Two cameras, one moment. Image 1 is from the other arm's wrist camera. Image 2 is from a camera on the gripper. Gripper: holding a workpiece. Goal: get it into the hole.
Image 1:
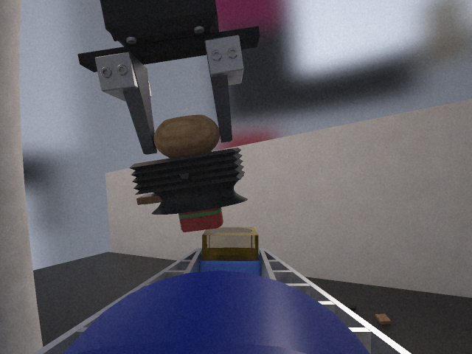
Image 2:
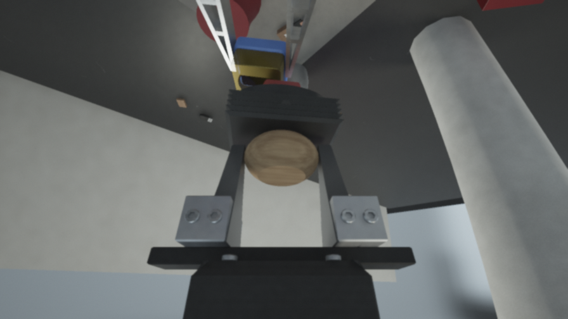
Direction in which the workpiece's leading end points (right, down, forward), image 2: [0.00, -0.84, 0.55]
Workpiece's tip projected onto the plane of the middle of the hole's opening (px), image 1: [202, 231]

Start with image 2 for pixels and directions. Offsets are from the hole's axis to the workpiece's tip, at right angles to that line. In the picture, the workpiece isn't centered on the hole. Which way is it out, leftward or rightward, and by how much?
Rightward, 16 mm

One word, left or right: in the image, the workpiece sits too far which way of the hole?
right
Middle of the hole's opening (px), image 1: [230, 230]
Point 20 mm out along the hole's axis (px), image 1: [230, 197]
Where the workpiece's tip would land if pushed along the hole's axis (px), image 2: [282, 86]
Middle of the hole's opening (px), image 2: [257, 85]

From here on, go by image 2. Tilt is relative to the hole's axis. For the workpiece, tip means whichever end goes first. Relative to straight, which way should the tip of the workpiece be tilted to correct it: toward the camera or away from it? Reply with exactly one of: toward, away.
toward

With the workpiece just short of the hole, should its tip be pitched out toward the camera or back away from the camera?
Out toward the camera
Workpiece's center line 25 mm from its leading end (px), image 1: [195, 185]
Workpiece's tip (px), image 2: [281, 89]
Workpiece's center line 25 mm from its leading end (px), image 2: [281, 118]

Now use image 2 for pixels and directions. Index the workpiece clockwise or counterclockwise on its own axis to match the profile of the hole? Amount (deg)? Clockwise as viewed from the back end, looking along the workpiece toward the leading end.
6 degrees counterclockwise

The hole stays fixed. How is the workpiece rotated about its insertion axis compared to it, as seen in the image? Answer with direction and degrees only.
clockwise 6 degrees
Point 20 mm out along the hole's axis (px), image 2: [250, 109]
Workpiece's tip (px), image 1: [202, 226]
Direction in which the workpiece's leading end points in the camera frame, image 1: [0.15, 0.98, 0.10]

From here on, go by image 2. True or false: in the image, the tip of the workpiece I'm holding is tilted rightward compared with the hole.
False

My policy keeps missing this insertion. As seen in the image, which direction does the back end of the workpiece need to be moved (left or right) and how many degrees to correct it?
Left, 7 degrees

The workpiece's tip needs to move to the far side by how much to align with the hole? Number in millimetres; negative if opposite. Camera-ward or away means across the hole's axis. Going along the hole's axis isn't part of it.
+5

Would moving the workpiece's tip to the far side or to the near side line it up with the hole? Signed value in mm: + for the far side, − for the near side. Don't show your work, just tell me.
+5
